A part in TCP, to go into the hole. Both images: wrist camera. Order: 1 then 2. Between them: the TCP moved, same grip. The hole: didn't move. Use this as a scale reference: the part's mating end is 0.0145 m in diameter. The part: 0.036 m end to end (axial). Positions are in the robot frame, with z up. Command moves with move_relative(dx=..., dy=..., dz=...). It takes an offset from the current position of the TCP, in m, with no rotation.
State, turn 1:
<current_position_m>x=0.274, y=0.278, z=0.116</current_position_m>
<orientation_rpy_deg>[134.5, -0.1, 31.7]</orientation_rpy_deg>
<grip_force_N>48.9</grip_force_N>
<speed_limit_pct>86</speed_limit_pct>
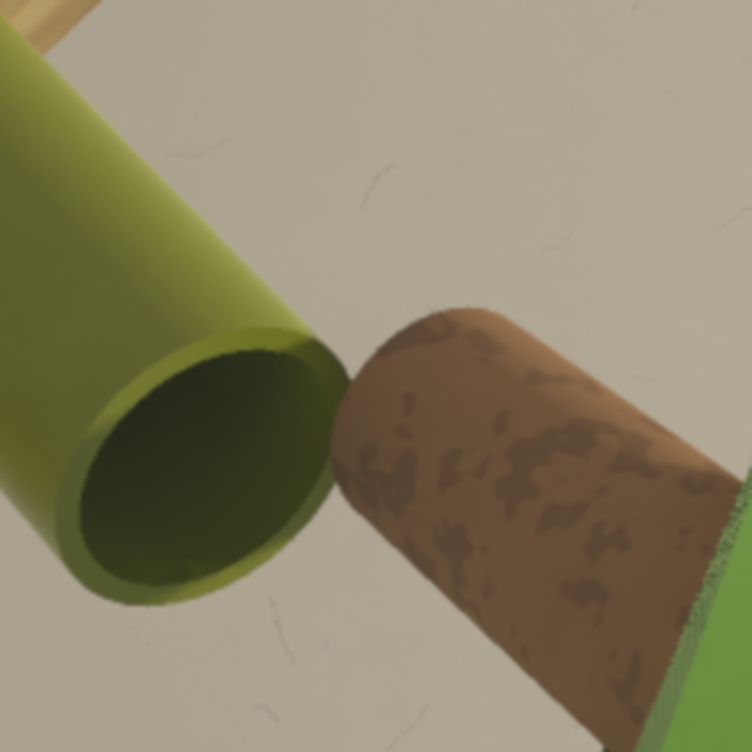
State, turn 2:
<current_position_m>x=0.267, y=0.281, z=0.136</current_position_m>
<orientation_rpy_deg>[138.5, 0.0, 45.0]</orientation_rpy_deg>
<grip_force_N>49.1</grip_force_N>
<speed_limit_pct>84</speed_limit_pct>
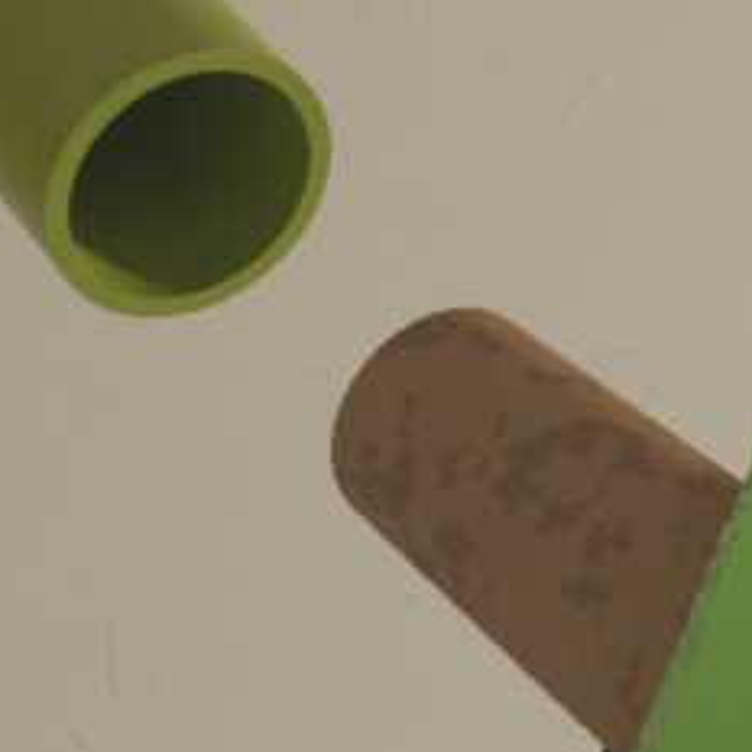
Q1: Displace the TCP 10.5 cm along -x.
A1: move_relative(dx=-0.105, dy=0.000, dz=0.000)

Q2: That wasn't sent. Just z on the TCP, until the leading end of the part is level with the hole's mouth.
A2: move_relative(dx=0.000, dy=0.000, dz=-0.023)

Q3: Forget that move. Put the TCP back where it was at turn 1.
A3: move_relative(dx=0.007, dy=-0.003, dz=-0.020)
